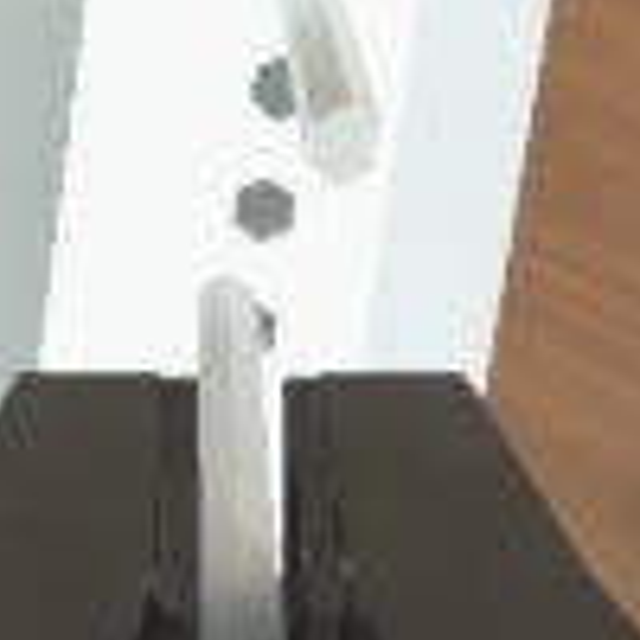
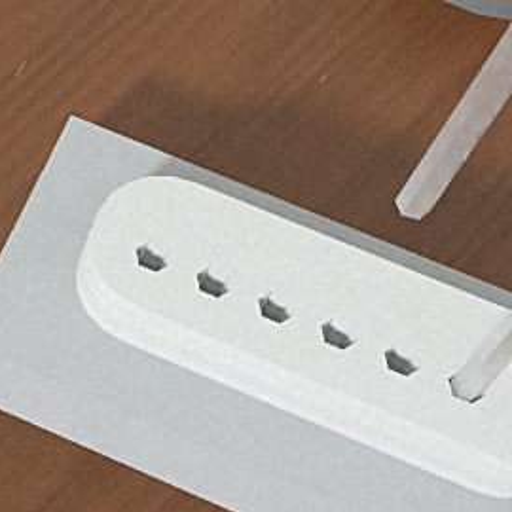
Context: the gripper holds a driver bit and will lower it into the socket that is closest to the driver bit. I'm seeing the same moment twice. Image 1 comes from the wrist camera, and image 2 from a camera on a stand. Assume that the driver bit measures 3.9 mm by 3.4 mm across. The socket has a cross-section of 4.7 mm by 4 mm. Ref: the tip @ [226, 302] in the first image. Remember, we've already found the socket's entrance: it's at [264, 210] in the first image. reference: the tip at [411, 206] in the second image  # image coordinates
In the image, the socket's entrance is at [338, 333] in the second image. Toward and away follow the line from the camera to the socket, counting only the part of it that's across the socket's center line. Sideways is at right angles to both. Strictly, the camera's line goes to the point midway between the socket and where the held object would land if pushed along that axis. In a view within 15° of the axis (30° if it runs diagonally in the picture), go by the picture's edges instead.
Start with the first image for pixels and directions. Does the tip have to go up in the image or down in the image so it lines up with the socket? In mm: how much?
Up, 0.4 mm
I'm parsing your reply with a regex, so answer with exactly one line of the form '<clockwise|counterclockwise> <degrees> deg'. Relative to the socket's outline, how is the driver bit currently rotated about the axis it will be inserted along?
counterclockwise 8 deg
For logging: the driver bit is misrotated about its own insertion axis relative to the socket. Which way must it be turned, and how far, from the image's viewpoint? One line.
clockwise 8 degrees
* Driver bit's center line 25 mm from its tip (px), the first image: [231, 420]
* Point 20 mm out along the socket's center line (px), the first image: [271, 282]
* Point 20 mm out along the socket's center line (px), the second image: [401, 242]
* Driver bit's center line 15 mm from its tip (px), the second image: [468, 123]
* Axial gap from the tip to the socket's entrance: 23.2 mm
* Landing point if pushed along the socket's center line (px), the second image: [339, 314]
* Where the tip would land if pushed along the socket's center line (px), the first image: [222, 217]
